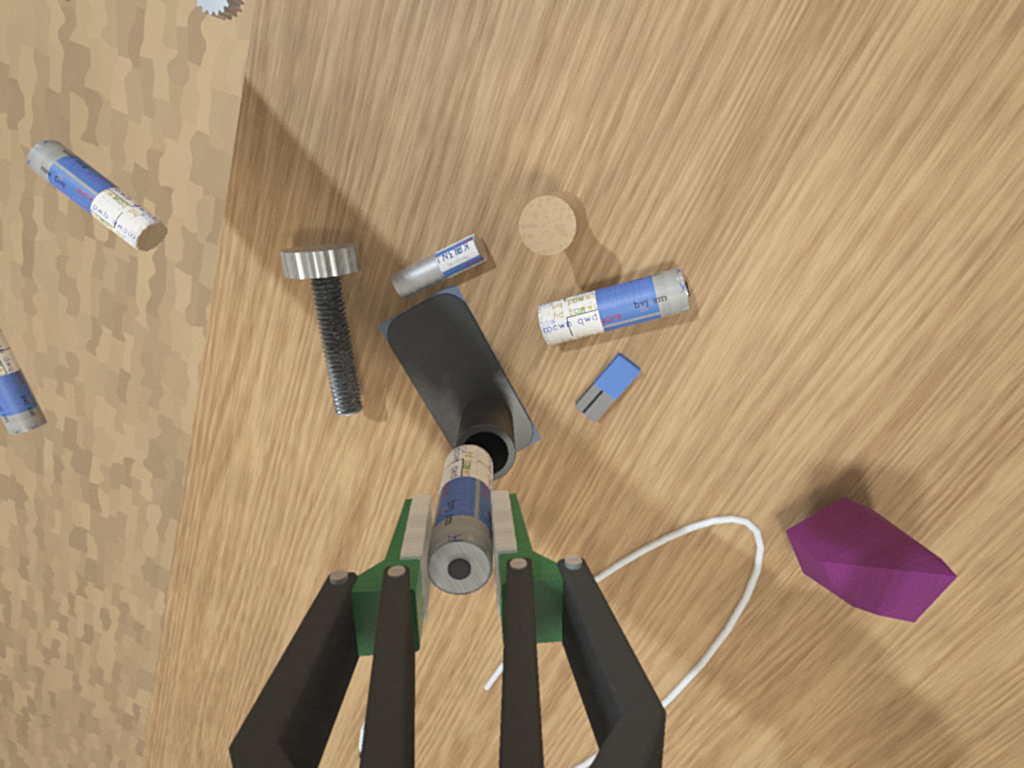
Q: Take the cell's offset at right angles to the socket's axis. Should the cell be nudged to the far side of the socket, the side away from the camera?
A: Yes

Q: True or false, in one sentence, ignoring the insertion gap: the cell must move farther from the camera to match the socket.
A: True, it must move farther from the camera.

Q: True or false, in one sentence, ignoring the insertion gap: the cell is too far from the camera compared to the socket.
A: False, it is not too far from the camera.

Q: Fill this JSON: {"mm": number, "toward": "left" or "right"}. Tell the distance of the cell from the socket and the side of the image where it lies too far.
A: {"mm": 7, "toward": "left"}

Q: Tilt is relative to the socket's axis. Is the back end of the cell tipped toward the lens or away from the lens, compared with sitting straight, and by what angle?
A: Away from the lens, 3°

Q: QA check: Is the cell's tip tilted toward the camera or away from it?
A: The tip is tilted 3° toward the camera.
